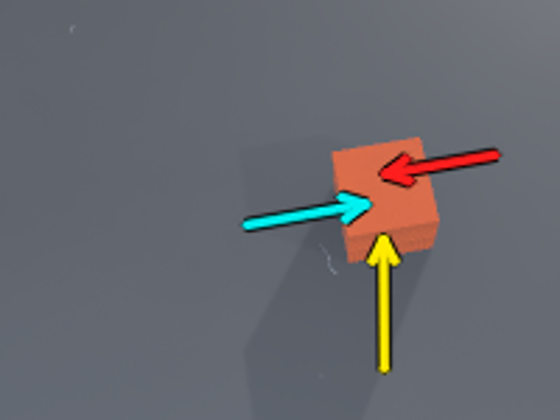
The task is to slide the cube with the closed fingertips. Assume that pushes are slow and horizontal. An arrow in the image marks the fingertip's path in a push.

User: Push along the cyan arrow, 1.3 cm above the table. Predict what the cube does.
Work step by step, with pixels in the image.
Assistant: The push goes from (246, 225) to (365, 204).
In the image, it goes mostly right.
The center of mass is at (383, 201).
The push's line passes through the center of mass.
Pushing right, through the center of mass, slides it with almost no turn.
Answer: It slides along with almost no turn.
